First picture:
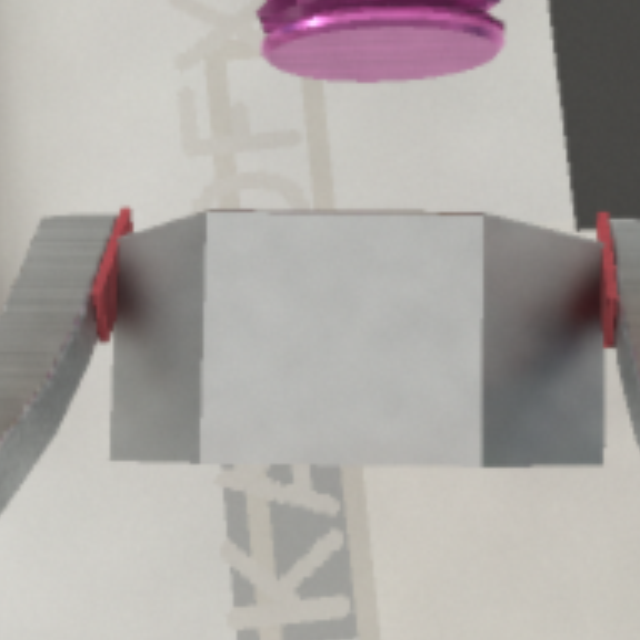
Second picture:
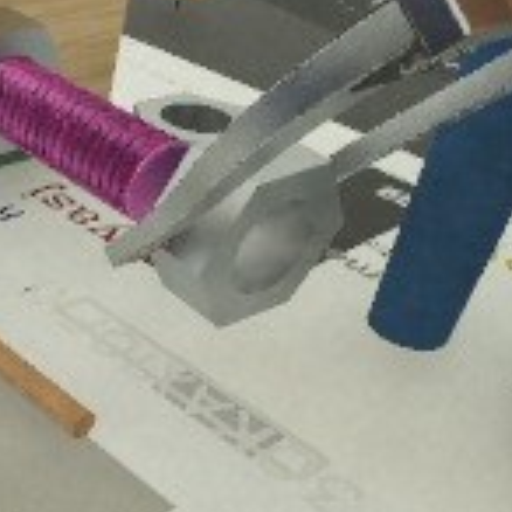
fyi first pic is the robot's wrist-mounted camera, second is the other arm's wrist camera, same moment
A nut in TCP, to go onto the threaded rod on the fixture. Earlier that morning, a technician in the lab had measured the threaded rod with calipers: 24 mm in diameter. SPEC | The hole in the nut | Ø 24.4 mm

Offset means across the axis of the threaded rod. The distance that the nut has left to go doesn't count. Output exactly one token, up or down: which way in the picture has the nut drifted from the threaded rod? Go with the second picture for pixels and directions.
up
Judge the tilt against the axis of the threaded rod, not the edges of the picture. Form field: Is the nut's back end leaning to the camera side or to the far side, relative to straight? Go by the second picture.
The back end leans 2° to the camera side.
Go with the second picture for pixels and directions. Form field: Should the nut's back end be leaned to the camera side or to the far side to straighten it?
The back end should be leaned 2° to the far side.
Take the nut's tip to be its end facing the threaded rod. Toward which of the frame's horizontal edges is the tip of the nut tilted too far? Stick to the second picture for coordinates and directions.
Toward the top edge
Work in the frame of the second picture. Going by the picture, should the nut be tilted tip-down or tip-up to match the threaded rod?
tip-down
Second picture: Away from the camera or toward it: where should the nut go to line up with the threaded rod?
Away from it
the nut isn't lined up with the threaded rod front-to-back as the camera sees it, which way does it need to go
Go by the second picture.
back, away from the camera
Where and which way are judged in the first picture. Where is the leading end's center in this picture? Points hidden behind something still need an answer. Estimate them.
(360, 238)
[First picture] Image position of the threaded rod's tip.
(383, 56)
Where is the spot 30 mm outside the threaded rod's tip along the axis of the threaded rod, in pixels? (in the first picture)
(396, 372)
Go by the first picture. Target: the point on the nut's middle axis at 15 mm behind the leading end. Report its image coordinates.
(357, 403)
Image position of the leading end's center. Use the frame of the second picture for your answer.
(211, 206)
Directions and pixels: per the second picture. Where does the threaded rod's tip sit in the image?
(163, 185)
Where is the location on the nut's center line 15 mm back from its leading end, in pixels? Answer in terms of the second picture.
(256, 236)
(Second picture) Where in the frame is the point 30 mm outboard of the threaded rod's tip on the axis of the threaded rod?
(254, 239)
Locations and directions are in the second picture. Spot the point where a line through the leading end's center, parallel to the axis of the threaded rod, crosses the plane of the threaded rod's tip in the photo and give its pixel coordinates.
(158, 176)
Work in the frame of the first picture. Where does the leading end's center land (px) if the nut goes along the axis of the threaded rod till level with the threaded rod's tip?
(353, 48)
